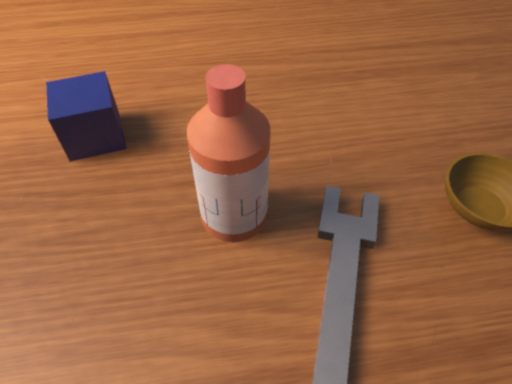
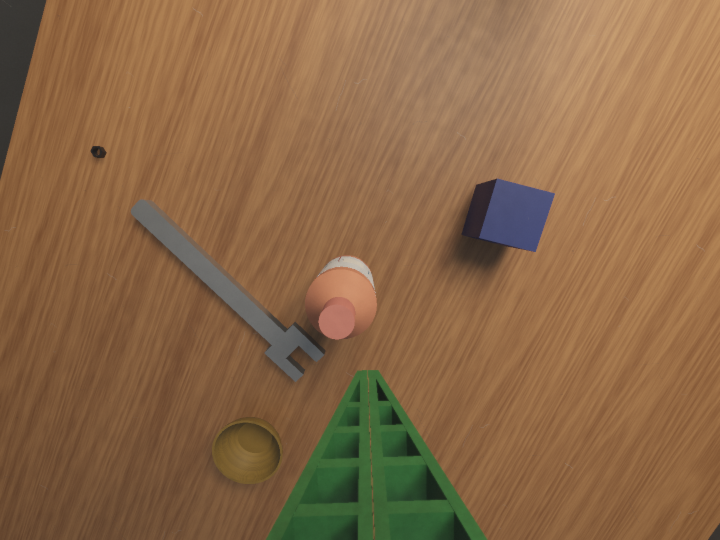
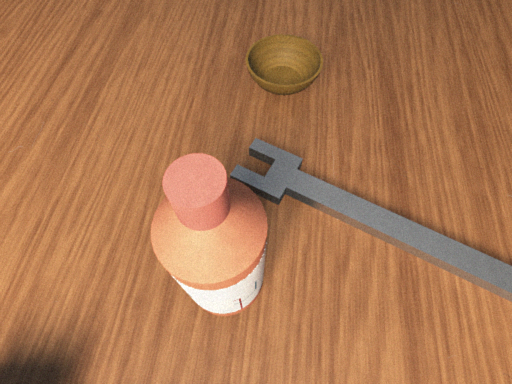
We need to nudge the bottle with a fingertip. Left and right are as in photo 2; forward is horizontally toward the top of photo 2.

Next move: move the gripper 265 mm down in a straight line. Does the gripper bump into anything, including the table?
Yes
